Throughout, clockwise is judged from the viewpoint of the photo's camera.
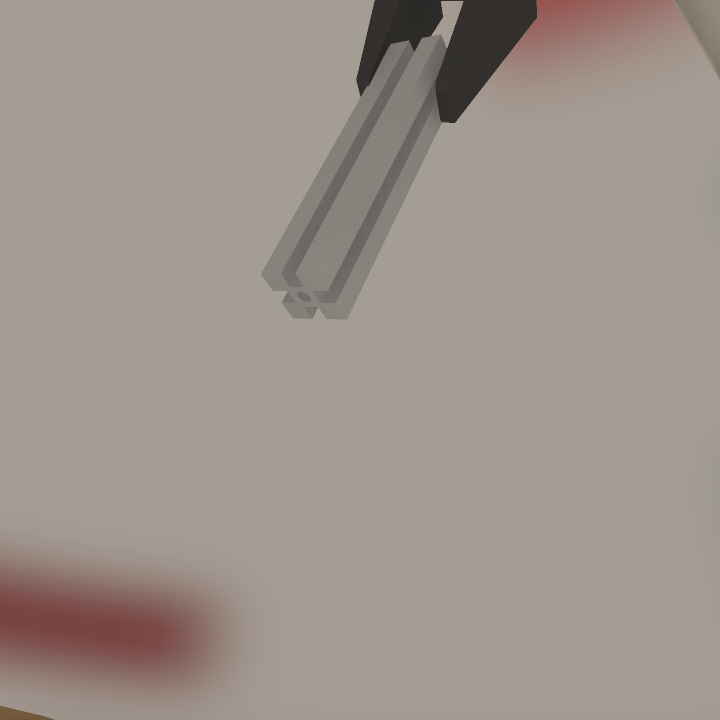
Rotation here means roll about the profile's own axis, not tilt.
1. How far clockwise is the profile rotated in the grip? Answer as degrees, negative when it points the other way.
-14
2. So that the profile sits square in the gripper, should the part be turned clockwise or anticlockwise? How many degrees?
14 degrees clockwise
